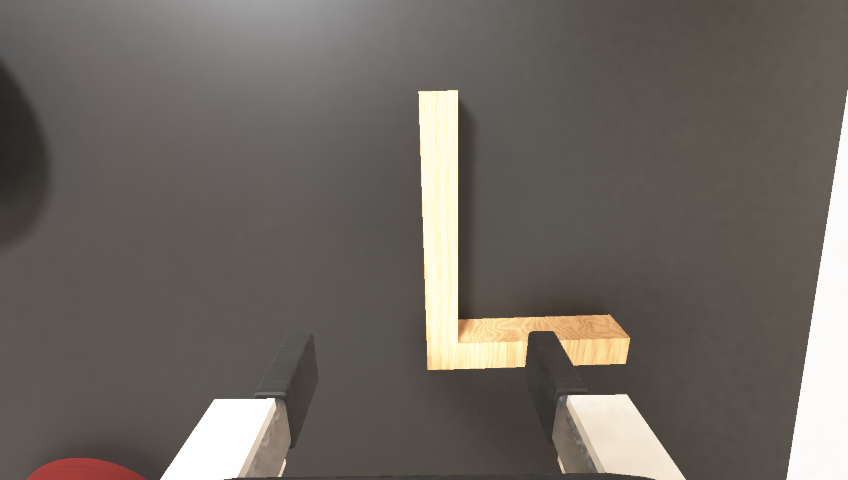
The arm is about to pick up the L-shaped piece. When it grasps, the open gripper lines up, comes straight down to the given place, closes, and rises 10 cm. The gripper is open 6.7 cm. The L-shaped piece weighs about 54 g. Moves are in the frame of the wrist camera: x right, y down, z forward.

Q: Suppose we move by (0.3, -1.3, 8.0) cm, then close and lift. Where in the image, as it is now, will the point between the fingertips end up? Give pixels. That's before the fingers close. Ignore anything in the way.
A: (428, 286)

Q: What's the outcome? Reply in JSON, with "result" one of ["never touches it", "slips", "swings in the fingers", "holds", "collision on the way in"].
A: {"result": "holds"}

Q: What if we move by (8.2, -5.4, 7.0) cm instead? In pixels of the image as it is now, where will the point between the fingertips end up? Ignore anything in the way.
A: (585, 206)

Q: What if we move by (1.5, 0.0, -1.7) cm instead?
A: (475, 375)
